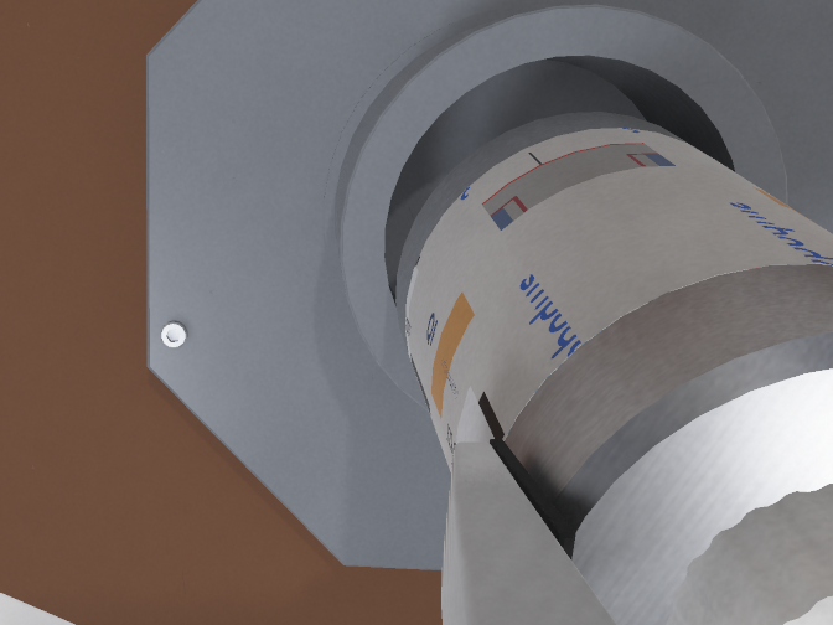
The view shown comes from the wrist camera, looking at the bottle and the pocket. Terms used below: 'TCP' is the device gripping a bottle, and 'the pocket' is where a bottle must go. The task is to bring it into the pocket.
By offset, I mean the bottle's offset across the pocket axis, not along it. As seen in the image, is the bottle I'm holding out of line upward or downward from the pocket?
downward
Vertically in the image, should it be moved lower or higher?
Higher
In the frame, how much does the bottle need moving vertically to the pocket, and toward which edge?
5 mm, toward the top edge
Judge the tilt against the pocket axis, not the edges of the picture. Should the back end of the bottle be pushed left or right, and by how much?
Left, 4.0°
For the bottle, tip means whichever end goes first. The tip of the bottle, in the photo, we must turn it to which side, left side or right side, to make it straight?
right
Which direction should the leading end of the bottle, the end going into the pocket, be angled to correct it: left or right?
right
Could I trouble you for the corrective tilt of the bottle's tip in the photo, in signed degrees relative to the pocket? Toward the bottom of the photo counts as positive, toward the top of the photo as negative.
+9.8°
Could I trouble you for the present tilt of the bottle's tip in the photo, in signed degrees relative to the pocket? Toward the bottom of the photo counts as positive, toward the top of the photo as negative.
-9.8°
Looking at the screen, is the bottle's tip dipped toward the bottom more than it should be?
No
